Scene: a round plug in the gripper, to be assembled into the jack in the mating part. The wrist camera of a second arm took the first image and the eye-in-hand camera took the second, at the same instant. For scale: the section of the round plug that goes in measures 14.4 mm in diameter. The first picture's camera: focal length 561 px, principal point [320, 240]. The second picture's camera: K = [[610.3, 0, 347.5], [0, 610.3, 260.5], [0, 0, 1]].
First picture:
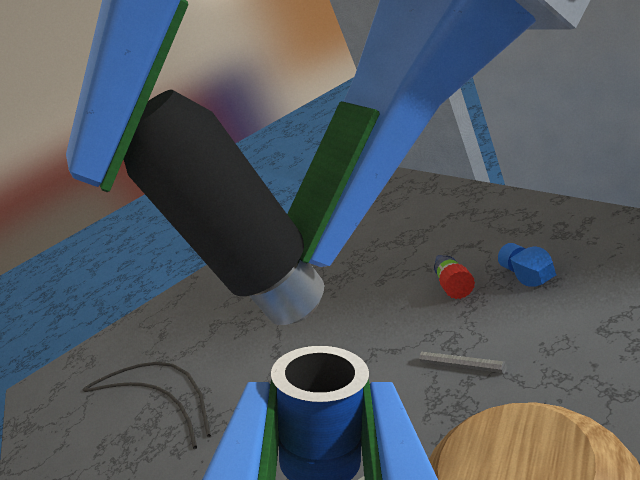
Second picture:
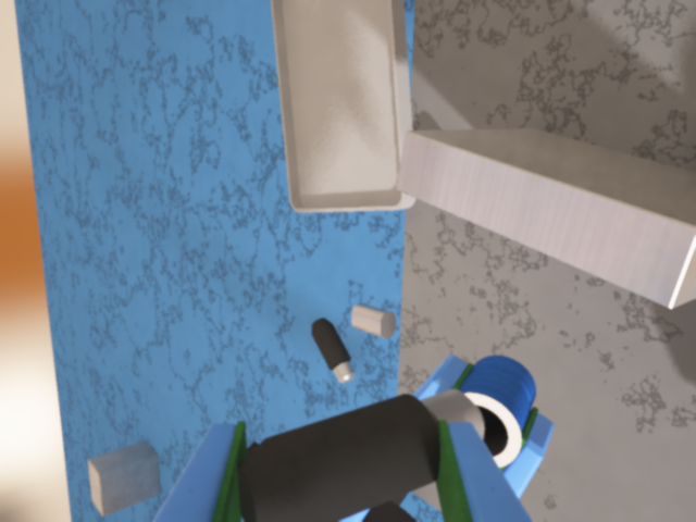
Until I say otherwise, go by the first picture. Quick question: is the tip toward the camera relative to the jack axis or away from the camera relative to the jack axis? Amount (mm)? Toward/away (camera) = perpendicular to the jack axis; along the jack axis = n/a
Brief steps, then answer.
The first picture: tip at [300, 305], jack at [320, 371]
The second picture: tip at [468, 418], jack at [478, 431]
Let g be the gap along the axis, d the offset away from the first picture's camera, and s the offset to the right in the first picture
s ≈ -4.0 mm
In the first picture it looks 14.2 mm out along the axis: 0.83 g + 0.55 d + 0.01 s = 14.2
In the second picture it looks -1.4 mm out along the axis: 0.61 g - 0.79 d + 0.09 s = -1.4
Solving: g = 10.8 mm, d = 9.6 mm
=> away, 9.6 mm

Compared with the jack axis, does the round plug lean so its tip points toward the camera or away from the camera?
away
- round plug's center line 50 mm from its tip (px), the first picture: [152, 121]
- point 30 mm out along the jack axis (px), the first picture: [320, 237]
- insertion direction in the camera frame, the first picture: [0.00, 0.94, 0.35]
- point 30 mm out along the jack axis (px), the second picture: [435, 512]
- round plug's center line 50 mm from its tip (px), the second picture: [255, 496]
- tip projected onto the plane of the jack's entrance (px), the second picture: [482, 394]
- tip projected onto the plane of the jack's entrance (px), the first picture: [301, 347]
